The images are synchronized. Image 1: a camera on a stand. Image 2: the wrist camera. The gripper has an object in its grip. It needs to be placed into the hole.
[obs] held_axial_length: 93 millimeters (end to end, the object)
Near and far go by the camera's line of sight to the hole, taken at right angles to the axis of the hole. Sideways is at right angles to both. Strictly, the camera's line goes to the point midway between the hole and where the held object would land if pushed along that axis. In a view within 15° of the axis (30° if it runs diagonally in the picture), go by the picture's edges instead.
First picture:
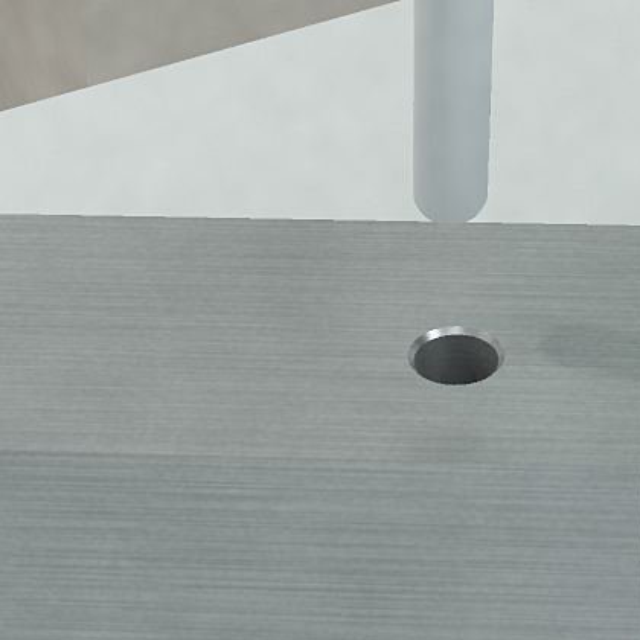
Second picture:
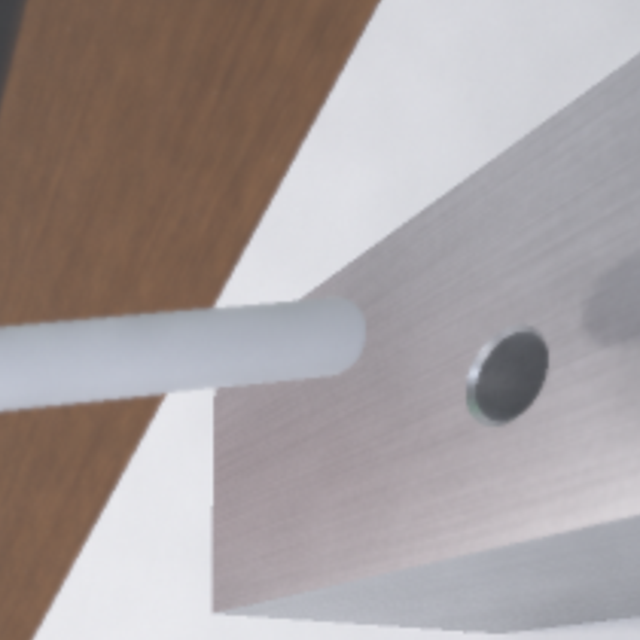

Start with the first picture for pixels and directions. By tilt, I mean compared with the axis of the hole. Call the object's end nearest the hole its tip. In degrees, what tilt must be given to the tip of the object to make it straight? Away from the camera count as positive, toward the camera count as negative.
-12°
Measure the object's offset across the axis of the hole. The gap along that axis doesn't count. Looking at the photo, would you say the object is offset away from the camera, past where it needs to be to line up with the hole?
Yes
